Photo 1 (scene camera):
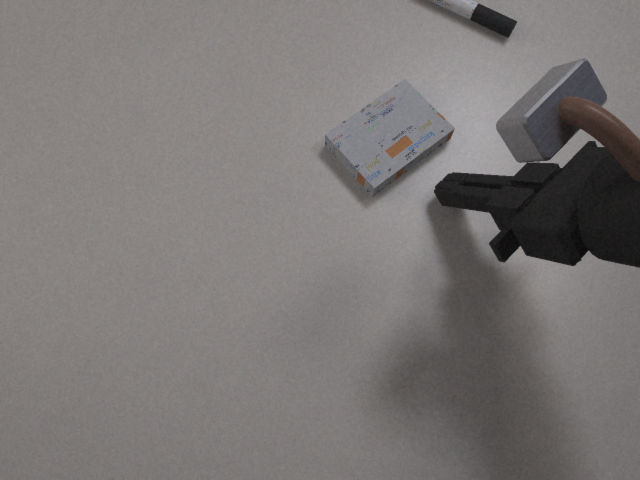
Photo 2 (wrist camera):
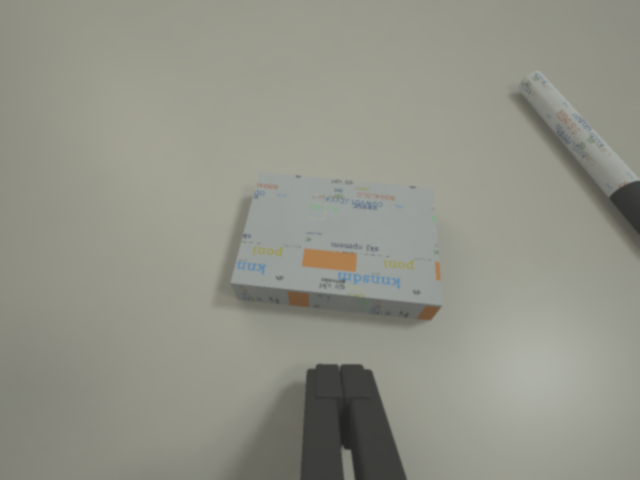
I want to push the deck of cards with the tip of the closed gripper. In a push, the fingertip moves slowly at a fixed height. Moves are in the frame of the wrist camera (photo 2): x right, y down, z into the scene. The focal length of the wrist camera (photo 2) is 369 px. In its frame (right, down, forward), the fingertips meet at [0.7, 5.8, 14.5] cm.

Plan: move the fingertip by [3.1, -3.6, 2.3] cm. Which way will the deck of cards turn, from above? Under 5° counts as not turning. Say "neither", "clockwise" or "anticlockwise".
anticlockwise
